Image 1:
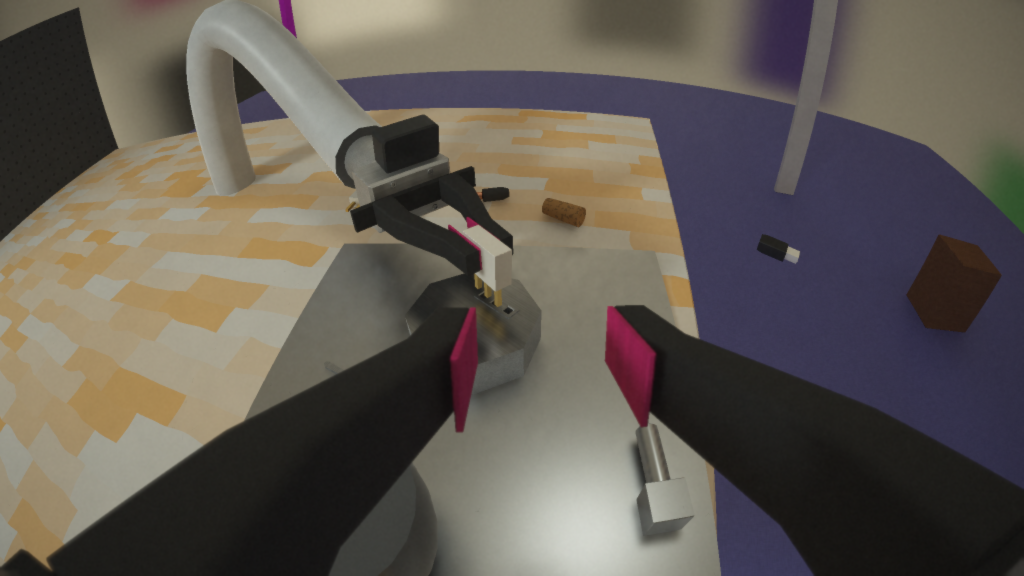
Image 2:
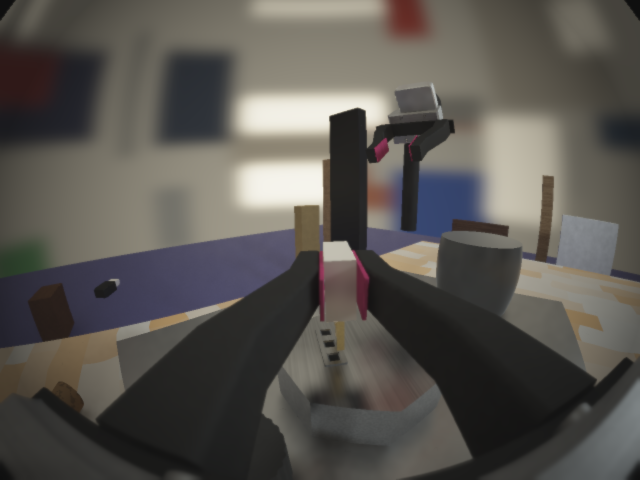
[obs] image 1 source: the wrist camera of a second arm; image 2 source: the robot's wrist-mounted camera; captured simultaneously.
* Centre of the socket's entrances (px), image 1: [496, 302]
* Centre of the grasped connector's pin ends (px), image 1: [488, 295]
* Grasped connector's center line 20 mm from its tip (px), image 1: [487, 273]
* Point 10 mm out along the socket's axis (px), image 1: [495, 291]
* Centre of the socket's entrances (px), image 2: [329, 343]
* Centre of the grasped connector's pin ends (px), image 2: [339, 335]
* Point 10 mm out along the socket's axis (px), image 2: [329, 328]
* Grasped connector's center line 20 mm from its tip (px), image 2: [338, 301]
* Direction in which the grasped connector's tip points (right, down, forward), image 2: [0.05, 0.98, 0.19]
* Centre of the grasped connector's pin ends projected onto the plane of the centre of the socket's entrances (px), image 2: [338, 345]
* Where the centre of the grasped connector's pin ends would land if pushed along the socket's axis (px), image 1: [488, 303]
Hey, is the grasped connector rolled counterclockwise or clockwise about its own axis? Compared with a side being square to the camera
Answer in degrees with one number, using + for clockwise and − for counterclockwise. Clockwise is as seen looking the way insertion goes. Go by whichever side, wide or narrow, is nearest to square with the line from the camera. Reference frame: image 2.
-3
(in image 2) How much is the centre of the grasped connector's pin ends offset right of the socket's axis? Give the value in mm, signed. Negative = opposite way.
+5
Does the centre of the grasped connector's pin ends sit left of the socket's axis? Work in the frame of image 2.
No
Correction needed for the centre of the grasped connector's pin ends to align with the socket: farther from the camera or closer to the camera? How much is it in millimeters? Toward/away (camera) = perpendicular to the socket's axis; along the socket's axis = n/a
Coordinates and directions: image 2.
2 mm farther
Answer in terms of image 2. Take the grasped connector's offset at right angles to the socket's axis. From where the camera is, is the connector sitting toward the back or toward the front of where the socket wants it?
front
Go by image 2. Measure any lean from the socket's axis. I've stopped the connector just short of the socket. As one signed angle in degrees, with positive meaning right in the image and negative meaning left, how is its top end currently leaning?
-2°
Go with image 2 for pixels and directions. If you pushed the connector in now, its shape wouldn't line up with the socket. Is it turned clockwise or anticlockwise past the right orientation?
It's turned clockwise past it.
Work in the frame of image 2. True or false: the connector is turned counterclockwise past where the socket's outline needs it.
False
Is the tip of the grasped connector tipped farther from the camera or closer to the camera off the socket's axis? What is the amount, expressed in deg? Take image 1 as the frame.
1° closer
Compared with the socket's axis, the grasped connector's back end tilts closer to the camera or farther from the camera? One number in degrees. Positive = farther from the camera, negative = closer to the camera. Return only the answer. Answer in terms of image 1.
+1
